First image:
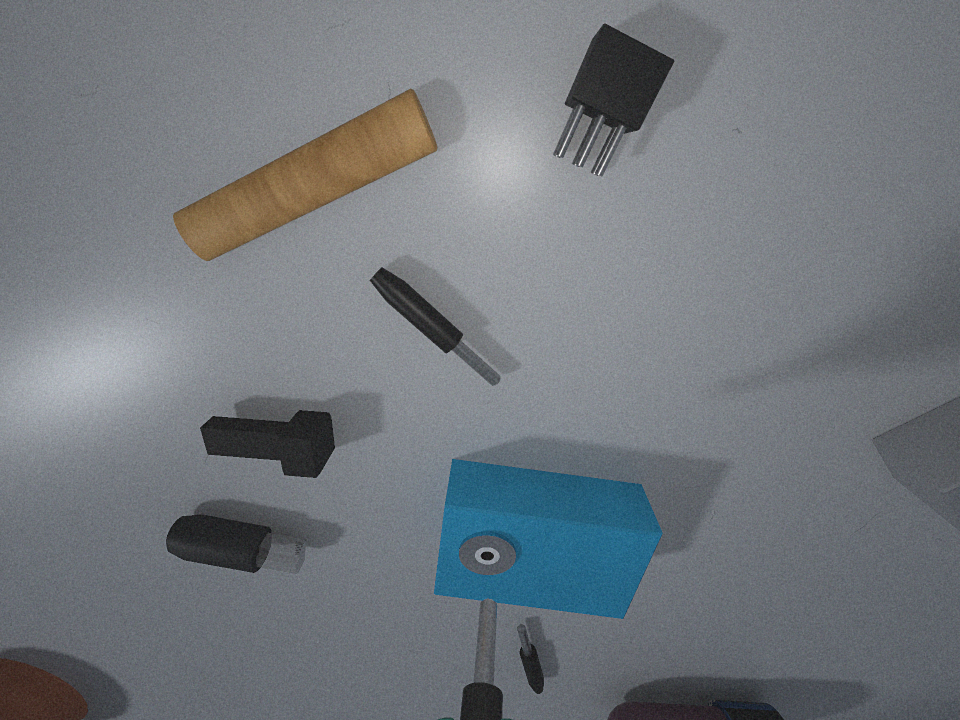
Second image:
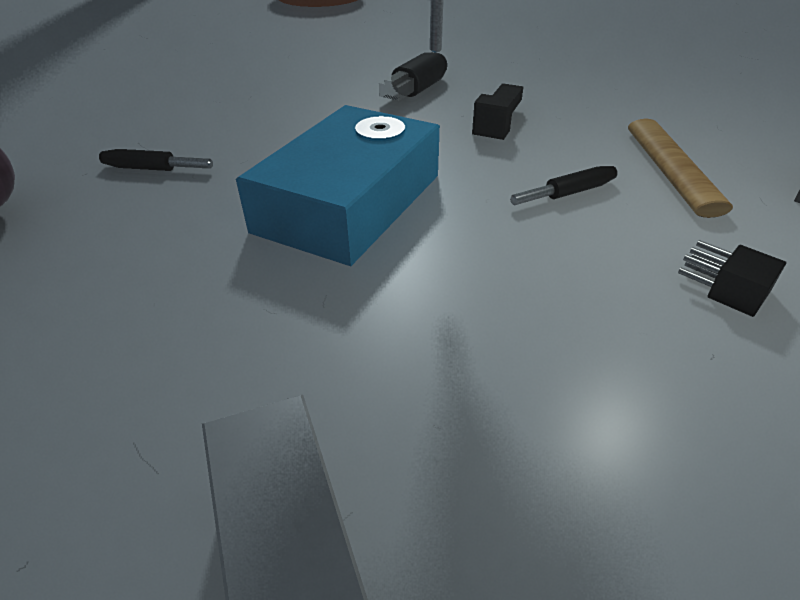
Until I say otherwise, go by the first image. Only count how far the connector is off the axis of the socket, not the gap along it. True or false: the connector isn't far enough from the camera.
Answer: True

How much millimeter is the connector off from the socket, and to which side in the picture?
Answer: 1 mm to the right

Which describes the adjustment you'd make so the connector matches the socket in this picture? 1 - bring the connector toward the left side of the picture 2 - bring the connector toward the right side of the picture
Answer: 1

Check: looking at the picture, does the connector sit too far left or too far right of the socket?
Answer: Too far right

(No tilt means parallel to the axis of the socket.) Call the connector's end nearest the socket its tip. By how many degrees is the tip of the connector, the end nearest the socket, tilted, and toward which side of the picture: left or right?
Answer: 2.1° to the right
